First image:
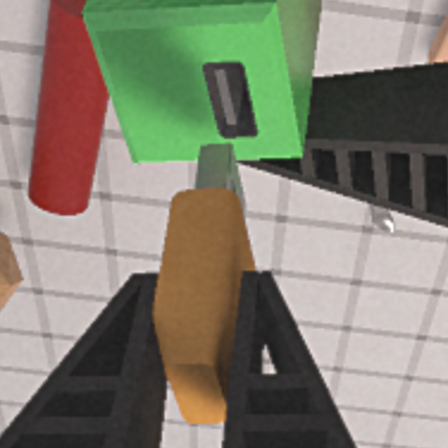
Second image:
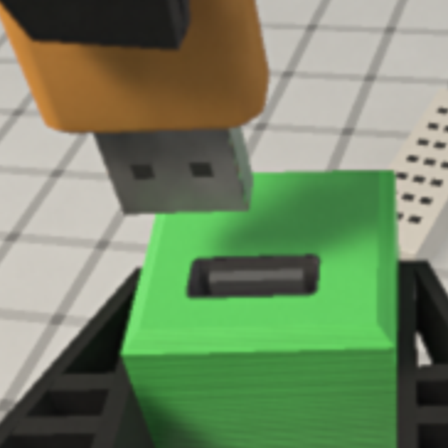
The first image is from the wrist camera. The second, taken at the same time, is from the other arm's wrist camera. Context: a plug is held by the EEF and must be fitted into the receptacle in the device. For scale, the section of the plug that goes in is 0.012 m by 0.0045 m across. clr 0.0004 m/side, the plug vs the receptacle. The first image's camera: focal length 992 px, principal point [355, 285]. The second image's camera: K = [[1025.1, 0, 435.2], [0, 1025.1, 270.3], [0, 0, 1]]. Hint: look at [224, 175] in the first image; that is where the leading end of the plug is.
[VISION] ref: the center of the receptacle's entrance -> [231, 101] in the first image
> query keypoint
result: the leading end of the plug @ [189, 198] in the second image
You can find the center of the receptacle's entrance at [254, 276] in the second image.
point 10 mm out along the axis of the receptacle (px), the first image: [221, 146]
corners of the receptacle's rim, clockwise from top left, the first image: [204, 64], [241, 62], [256, 135], [221, 136]
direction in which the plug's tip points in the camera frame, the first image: [-0.01, -0.76, 0.65]
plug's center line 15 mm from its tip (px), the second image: [151, 71]
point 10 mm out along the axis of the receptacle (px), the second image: [239, 203]
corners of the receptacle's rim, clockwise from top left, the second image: [195, 259], [317, 256], [314, 293], [188, 296]
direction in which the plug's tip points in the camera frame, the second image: [0.03, 0.66, 0.75]
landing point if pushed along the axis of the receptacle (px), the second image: [208, 274]
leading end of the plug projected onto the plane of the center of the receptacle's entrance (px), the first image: [233, 127]

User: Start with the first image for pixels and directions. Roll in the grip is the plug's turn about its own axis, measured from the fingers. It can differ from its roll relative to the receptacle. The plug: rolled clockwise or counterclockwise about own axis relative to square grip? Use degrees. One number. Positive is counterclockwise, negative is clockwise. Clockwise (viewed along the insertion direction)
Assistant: 5

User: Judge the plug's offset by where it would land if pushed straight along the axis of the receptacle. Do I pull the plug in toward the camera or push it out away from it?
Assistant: Pull it in toward the camera, 4.6 mm.

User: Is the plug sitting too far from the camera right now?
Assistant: Yes

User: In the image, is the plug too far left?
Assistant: No

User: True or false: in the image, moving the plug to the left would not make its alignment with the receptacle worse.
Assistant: True

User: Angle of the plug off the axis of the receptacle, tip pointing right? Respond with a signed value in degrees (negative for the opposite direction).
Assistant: -3
